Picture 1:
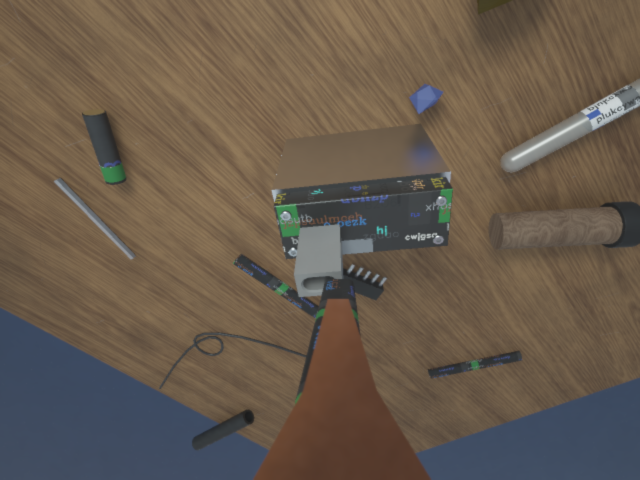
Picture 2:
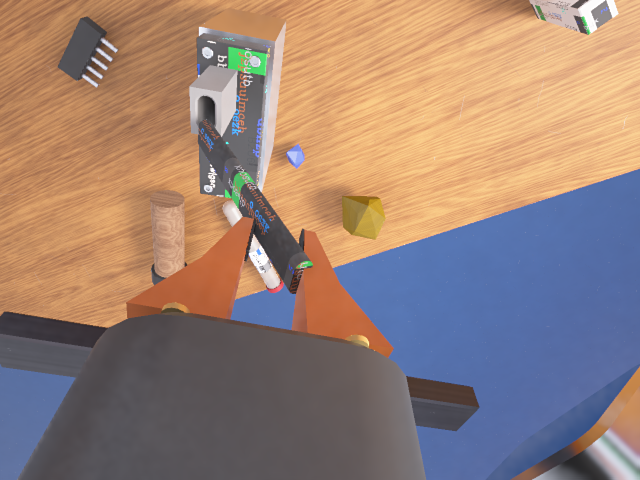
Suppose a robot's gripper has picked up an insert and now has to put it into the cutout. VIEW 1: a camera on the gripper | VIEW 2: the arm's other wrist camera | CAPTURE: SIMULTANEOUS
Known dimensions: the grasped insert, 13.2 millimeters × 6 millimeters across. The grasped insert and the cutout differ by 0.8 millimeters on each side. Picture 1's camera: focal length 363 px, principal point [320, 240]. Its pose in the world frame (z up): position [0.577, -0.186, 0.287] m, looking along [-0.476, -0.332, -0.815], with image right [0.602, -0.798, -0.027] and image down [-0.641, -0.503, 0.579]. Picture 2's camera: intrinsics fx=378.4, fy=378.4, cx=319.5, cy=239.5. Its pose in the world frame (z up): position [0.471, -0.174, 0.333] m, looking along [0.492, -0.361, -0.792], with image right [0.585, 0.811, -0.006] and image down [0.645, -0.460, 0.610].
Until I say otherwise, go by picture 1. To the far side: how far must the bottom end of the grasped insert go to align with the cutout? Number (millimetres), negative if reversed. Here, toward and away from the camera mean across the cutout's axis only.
1.0
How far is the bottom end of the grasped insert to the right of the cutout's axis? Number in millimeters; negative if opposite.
8.7
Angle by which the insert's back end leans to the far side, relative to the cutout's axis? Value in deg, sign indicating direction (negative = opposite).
-30
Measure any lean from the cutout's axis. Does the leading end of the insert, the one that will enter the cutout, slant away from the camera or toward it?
away
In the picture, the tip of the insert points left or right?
right
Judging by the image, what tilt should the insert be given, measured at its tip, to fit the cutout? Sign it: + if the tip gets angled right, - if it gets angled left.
-2°
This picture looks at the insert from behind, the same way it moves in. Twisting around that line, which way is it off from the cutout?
Clockwise.
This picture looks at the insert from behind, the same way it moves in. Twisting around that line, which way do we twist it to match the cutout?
Counterclockwise.
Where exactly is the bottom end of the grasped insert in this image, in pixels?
[339, 285]
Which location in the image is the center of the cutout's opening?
[319, 284]
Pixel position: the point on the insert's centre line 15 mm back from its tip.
[338, 294]
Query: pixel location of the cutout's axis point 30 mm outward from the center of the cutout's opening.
[317, 338]
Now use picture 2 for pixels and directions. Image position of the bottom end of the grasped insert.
[204, 133]
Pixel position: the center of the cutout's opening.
[205, 113]
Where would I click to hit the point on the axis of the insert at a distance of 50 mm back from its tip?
[244, 193]
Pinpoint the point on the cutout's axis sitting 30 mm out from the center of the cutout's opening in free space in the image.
[186, 140]
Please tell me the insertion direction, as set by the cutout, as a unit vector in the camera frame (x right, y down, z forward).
[0.01, -0.61, 0.79]
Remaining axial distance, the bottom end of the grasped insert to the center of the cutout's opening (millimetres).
1.7 mm
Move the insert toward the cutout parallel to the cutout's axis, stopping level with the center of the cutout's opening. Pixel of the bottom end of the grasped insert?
[205, 132]
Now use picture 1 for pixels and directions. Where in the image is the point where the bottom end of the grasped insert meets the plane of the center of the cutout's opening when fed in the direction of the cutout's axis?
[339, 283]
